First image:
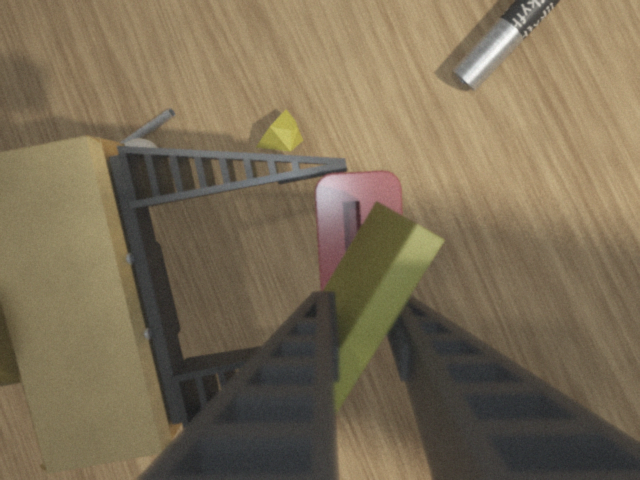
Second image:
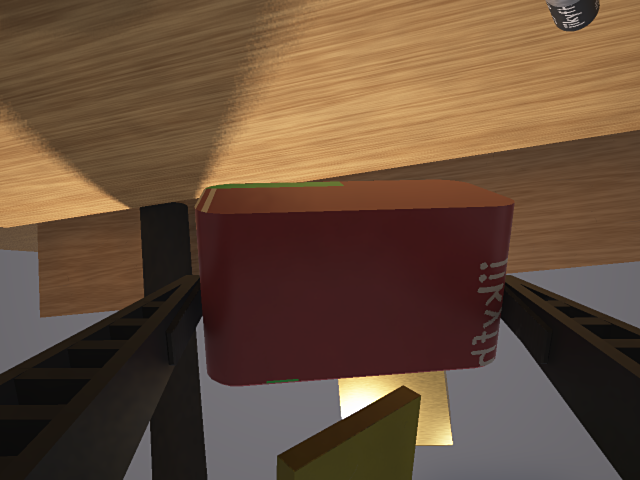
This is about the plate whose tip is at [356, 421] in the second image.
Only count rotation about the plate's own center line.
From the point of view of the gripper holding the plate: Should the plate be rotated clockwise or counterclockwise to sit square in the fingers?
Counterclockwise
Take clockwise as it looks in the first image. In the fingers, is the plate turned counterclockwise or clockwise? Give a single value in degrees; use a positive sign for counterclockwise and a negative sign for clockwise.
-31
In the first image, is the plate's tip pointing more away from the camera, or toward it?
Away
